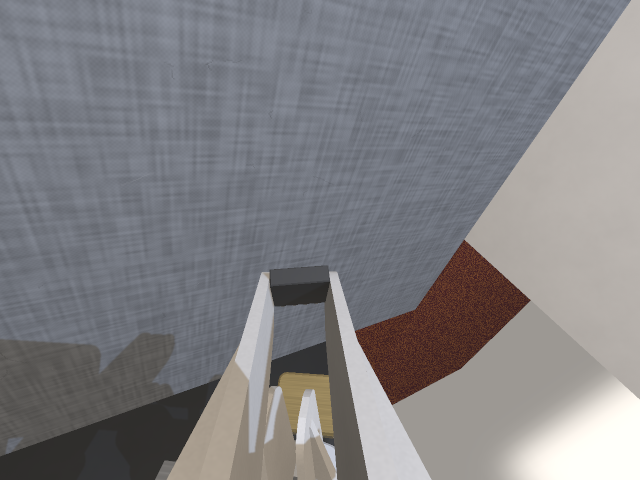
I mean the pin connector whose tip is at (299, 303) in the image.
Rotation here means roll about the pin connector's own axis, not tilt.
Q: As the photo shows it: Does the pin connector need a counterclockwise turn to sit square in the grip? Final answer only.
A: No
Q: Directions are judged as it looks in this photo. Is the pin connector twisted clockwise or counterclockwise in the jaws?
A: Counterclockwise
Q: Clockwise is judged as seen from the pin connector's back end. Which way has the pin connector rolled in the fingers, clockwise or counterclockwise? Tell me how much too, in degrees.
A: Counterclockwise, 4°
